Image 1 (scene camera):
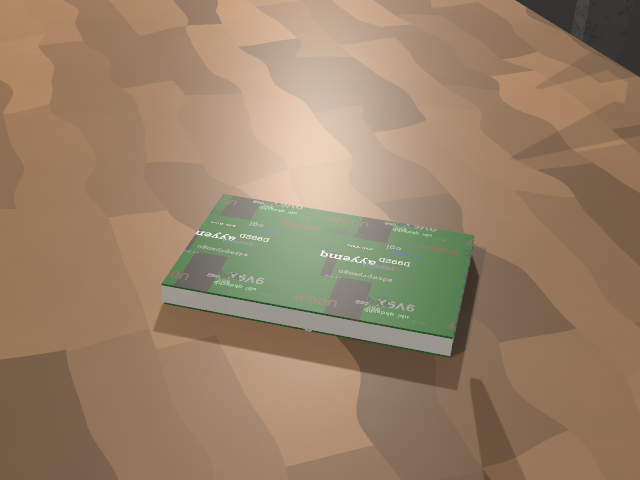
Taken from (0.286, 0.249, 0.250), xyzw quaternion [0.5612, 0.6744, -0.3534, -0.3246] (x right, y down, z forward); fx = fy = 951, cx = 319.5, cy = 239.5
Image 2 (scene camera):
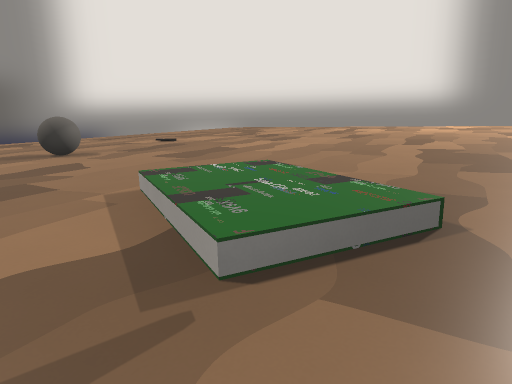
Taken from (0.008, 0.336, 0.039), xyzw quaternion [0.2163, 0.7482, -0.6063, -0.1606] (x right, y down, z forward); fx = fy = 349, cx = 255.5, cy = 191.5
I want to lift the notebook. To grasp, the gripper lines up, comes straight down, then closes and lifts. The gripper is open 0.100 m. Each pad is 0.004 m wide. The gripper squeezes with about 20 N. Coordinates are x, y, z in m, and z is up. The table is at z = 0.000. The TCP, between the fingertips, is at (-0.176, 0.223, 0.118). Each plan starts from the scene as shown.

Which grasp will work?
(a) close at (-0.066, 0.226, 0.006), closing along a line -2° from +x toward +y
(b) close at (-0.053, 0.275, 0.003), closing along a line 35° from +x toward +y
(a)

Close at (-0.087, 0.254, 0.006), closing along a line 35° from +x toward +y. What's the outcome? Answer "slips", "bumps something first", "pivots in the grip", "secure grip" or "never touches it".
slips
